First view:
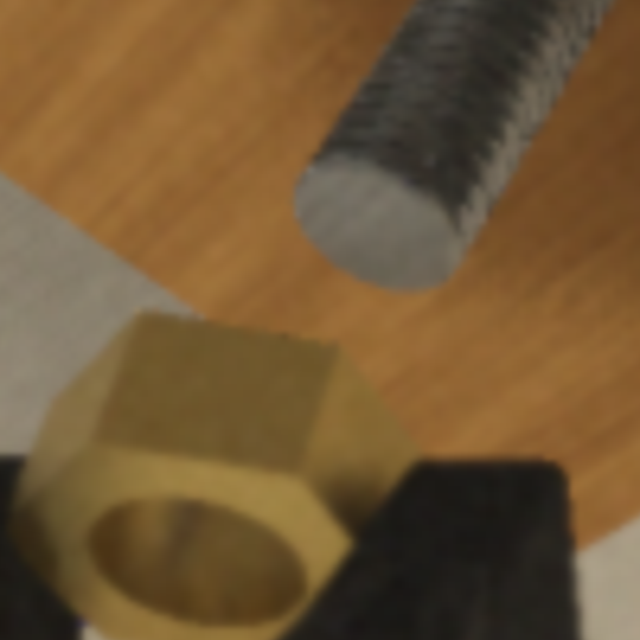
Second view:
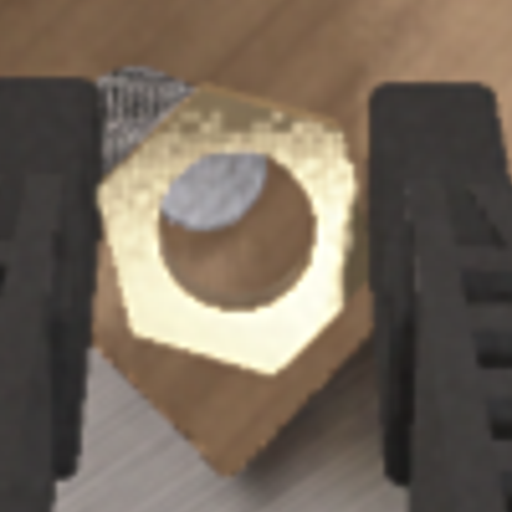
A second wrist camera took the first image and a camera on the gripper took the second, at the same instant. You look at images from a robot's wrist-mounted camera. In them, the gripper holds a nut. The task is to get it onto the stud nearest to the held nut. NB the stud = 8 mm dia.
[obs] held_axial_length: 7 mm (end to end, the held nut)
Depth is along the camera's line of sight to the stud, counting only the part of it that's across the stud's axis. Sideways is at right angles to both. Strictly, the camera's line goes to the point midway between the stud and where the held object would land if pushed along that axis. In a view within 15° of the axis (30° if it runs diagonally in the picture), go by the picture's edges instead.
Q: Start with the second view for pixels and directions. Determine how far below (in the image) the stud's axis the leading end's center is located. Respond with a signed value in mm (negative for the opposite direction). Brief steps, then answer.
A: Leading end at [237, 215], stud at [204, 163]
Gap along the axis ≈ 12.6 mm
Pushed straight on, it lands at [193, 188]
Its miss has a component of 24.3 px toward the bottom of the picture
Scale that way ≈ 17.12 px/mm
Offset = 24.3 / 17.12 = 1.4 mm
So: +1.4
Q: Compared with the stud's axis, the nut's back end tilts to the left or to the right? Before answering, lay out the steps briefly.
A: Leading end at [237, 215]
10 mm back along its center line: [237, 239]
If it were straight, that would be at [277, 241]
The difference has a component of 40.0 px to the left
At about 19.71 px/mm, that's 40.0 / 19.71 = 2.0 mm
Its back end leans asin(2.0 / 10) = 12° that way, so its leading end points to the right
So: left
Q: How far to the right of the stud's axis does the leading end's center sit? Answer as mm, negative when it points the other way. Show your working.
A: Leading end at [237, 215], stud at [204, 163]
Gap along the axis ≈ 12.6 mm
Pushed straight on, it lands at [193, 188]
Its miss has a component of 11.1 px to the left
Scale that way ≈ 16.73 px/mm
Offset = 11.1 / 16.73 = 0.7 mm
So: -0.7
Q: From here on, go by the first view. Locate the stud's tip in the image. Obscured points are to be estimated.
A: [373, 232]
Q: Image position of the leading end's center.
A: [245, 427]
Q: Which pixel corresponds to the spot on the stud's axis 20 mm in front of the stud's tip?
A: [152, 591]
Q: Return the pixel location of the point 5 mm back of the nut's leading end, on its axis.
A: [211, 526]
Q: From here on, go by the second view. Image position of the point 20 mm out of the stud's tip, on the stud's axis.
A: [279, 206]
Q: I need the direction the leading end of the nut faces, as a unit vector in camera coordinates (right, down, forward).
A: [0.03, 0.05, 1.00]
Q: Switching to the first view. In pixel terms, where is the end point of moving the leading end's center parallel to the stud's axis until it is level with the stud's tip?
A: [379, 210]
